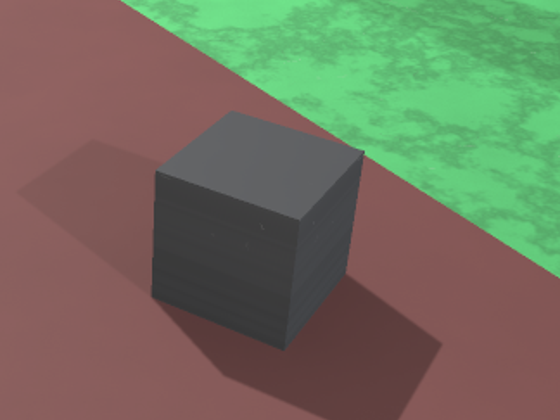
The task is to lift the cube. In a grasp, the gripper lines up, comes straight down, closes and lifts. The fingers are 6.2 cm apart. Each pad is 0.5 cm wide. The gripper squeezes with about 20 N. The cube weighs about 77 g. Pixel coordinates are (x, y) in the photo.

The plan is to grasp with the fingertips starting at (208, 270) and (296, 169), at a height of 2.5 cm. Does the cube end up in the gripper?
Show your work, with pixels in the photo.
Way in: clear.
The fingers overlap it by 1.9 cm from their tips.
Width at the pads: 4.3 cm
Once gripped, the pads press on it head-on.
Weight: about 77 g
Center of mass: (256, 225), 0.0 cm horizontally from the middle of where it's gripped
The pads can hold that.
Answer: Yes.
